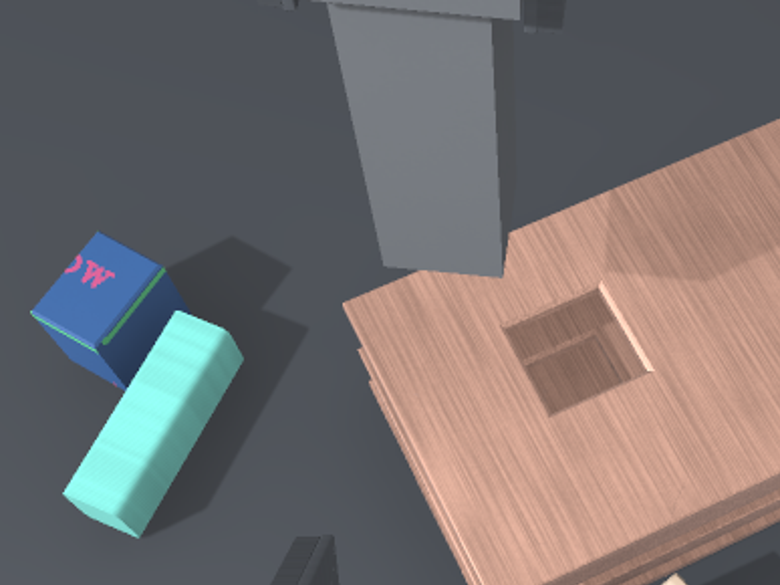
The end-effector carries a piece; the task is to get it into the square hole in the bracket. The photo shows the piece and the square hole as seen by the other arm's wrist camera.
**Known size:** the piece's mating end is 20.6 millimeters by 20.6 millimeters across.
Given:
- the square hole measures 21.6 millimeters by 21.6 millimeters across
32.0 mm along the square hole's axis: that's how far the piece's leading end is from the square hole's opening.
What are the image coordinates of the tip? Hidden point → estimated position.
(451, 227)
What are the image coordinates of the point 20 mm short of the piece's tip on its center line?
(442, 144)
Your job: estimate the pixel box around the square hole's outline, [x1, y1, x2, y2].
[504, 284, 648, 412]
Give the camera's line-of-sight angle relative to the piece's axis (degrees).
38°
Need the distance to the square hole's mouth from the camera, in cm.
22.2 cm
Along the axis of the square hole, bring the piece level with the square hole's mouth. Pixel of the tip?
(465, 324)
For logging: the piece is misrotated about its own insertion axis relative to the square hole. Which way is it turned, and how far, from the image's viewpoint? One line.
clockwise 32 degrees
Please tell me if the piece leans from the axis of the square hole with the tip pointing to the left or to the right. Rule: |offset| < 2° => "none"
none
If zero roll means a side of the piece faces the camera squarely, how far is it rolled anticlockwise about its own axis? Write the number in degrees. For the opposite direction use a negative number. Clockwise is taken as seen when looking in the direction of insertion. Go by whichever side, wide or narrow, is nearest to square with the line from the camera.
-13
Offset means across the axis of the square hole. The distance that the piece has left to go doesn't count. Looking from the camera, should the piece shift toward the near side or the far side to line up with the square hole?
Near side
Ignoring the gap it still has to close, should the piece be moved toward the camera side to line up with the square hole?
Yes
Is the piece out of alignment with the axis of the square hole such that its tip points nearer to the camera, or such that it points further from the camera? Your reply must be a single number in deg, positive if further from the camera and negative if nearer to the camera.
-2
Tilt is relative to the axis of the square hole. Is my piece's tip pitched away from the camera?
No.
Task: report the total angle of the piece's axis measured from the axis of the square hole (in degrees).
2°
